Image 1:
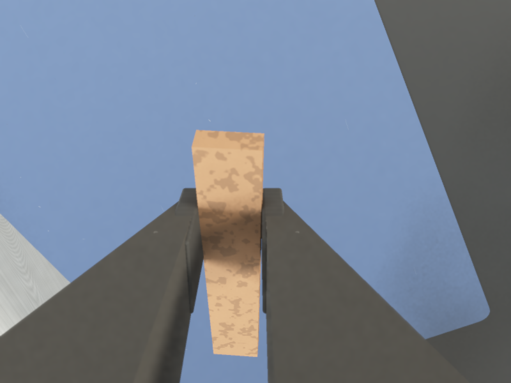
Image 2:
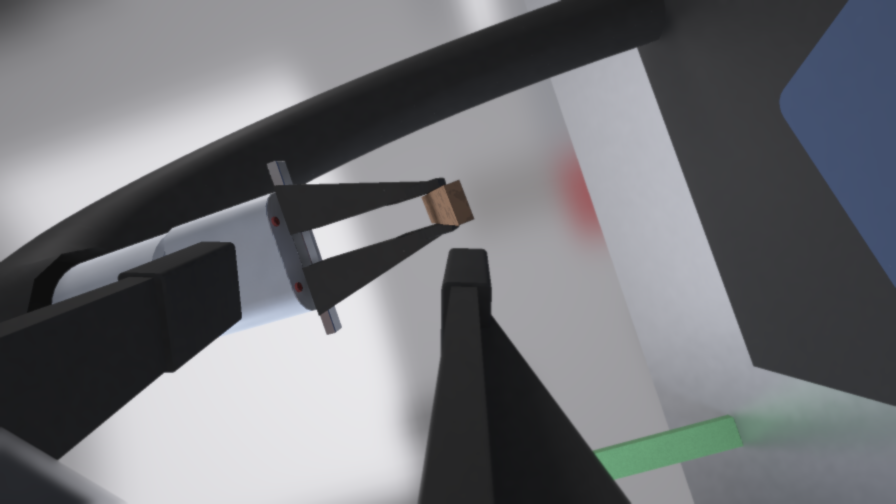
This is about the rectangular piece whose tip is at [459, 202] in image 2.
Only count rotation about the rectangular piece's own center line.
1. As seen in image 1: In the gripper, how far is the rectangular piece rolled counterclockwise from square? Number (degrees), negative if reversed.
-4
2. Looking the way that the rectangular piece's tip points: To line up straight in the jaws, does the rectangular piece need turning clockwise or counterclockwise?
Counterclockwise
